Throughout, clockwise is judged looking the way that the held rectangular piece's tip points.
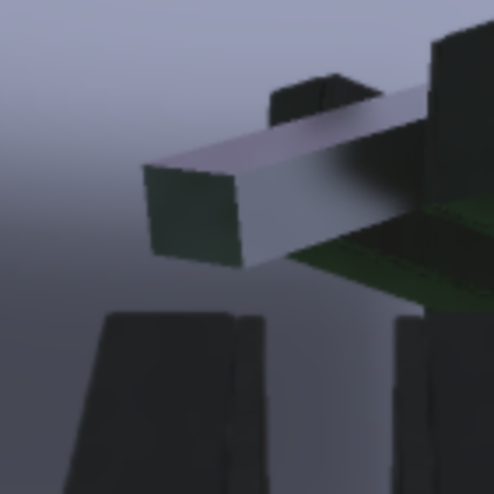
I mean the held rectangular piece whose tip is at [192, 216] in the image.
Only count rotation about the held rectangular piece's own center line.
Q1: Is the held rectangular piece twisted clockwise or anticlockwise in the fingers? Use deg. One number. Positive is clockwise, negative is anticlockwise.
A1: -16
